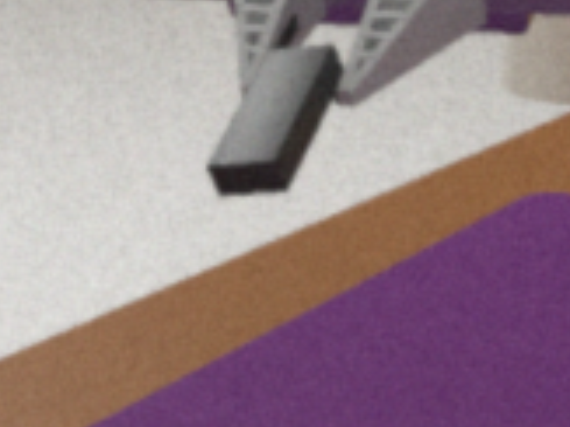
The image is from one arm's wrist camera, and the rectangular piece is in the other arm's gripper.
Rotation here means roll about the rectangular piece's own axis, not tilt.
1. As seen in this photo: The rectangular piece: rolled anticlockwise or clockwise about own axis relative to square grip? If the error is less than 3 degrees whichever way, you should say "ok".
Anticlockwise
